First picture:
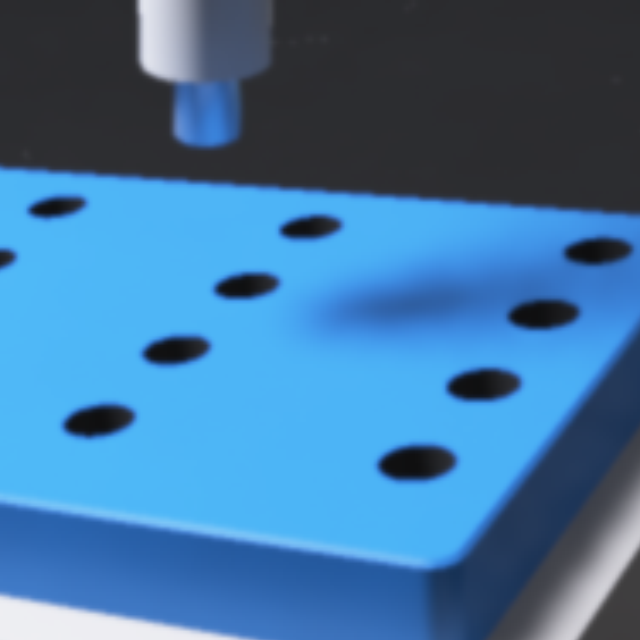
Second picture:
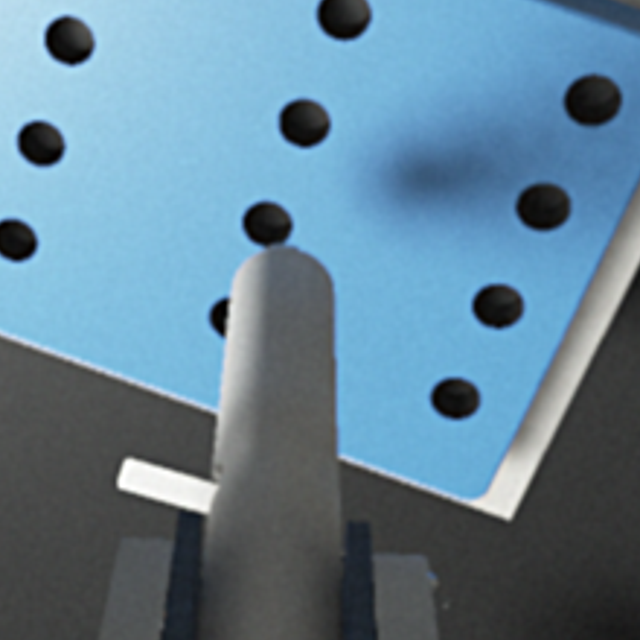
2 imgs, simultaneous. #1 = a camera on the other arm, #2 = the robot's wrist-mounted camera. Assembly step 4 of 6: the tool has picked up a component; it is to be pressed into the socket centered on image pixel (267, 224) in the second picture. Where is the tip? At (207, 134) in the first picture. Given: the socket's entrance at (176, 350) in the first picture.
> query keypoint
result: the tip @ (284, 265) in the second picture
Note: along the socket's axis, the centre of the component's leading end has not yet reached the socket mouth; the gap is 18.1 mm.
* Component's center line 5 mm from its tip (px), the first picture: (206, 76)
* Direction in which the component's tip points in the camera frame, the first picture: [0.02, 0.79, 0.61]
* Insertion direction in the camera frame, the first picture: [0.13, 0.80, 0.59]
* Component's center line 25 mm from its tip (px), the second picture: (279, 386)
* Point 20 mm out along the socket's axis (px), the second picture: (243, 302)
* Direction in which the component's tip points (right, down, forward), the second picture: [0.10, -0.42, 0.90]
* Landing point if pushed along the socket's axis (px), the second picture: (303, 197)
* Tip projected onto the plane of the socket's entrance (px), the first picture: (230, 329)
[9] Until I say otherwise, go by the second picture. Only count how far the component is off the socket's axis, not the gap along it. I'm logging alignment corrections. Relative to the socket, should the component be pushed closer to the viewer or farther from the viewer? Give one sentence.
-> It should be pushed farther from the viewer.
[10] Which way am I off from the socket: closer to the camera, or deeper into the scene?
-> Closer to the camera.
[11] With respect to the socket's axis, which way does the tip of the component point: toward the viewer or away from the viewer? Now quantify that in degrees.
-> 1° away
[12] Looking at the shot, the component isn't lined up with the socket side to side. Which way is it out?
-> Right
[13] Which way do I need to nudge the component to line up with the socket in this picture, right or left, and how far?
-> Left, 3.2 mm
